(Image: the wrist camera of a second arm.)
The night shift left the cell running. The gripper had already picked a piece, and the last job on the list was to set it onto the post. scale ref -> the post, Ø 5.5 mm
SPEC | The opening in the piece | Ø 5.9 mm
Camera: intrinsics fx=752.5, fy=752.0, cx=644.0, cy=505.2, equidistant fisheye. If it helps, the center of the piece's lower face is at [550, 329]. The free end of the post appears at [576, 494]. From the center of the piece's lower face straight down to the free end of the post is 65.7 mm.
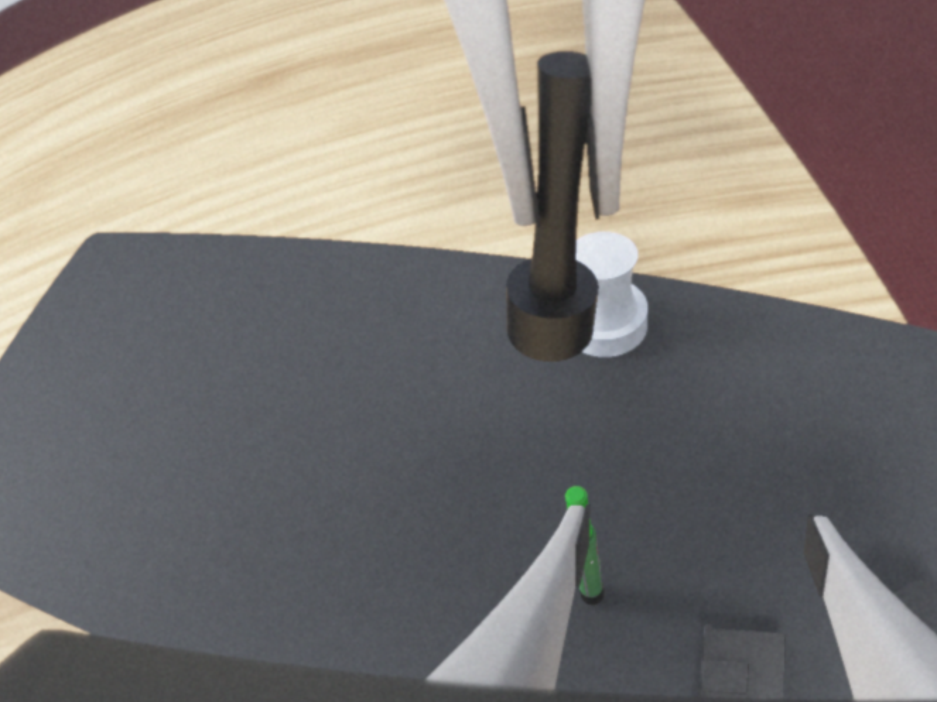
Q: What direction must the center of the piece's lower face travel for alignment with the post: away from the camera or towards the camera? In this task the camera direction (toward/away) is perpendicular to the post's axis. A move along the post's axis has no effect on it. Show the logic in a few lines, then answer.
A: Leading end at [550, 329], post at [576, 494]
Gap along the axis ≈ 65.7 mm
Pushed straight on, it lands at [577, 505]
Its miss has a component of 11.3 px towards the camera
Scale that way ≈ 3.48 px/mm
Offset = 11.3 / 3.48 = 3.2 mm
Answer: Away

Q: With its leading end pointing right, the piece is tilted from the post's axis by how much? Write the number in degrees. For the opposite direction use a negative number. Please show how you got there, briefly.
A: Leading end at [550, 329]
50 mm back along its center line: [566, 78]
If it were straight, that would be at [516, 82]
The difference has a component of 50.6 px right
At about 7.74 px/mm, that's 50.6 / 7.74 = 6.5 mm
Its tail end leans asin(6.5 / 50) = 7° that way, so its leading end points left
Answer: -7
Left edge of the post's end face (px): [568, 495]
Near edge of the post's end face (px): [577, 500]
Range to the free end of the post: 19.0 cm
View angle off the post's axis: 29 deg
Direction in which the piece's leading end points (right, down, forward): [-0.13, 0.48, 0.86]
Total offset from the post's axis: 3.2 mm
